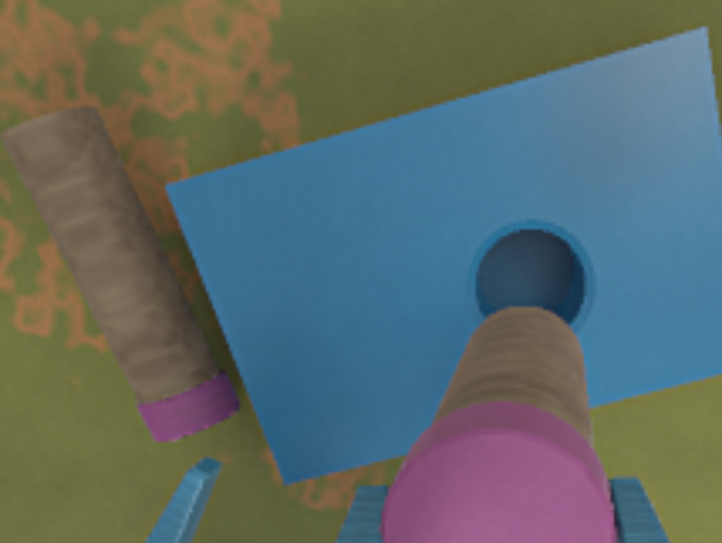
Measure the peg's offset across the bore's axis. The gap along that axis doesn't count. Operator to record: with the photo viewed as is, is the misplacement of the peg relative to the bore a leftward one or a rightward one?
Leftward
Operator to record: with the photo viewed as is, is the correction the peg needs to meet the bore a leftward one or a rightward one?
Rightward
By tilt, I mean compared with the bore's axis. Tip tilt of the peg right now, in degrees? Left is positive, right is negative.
-4°
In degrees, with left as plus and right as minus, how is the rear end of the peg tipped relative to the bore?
+4°
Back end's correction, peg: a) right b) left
a
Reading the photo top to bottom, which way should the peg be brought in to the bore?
Toward the top
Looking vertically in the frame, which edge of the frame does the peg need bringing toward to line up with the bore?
The top edge
